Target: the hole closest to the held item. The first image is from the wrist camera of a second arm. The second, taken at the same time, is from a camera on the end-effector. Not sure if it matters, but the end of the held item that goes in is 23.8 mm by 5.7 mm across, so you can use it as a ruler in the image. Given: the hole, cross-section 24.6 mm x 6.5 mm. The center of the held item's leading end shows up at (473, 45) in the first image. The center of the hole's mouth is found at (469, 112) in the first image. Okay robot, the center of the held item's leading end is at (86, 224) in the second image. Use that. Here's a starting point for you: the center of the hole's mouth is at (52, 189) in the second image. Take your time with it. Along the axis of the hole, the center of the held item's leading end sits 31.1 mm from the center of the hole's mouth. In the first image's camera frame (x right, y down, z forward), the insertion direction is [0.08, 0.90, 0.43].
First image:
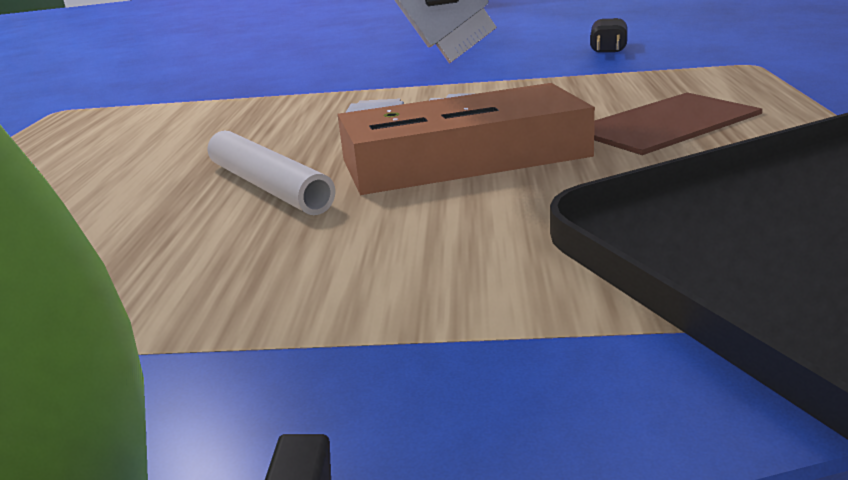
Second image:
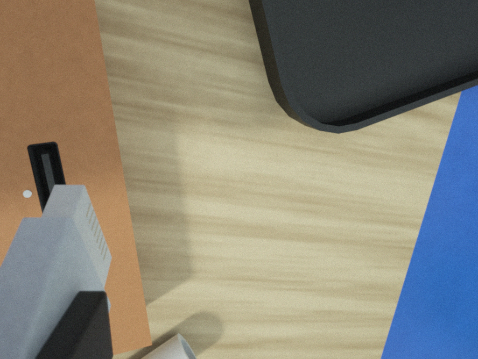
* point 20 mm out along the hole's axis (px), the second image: (43, 215)
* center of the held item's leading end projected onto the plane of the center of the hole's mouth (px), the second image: (88, 183)
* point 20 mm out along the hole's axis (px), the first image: (467, 67)
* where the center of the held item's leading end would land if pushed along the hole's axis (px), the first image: (476, 118)
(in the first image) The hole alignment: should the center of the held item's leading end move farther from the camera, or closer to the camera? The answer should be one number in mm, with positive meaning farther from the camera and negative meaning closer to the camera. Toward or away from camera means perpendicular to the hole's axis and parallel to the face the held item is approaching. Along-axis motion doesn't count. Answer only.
8.9
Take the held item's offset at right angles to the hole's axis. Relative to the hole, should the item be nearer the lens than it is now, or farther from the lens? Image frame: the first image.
Farther
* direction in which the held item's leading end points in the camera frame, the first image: [0.60, 0.78, 0.18]
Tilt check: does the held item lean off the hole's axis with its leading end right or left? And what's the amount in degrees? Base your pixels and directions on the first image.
right, 33 degrees
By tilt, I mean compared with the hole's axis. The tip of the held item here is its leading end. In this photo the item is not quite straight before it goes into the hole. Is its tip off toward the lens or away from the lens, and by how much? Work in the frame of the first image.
Toward the lens, 11°
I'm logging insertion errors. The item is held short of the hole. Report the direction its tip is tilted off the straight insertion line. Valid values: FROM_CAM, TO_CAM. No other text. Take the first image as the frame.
TO_CAM
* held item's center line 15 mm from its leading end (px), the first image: (451, 15)
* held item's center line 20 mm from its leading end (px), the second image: (57, 314)
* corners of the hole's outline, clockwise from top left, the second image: (28, 146), (55, 142), (73, 229), (48, 234)
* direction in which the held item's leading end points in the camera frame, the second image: [0.00, -0.72, 0.70]
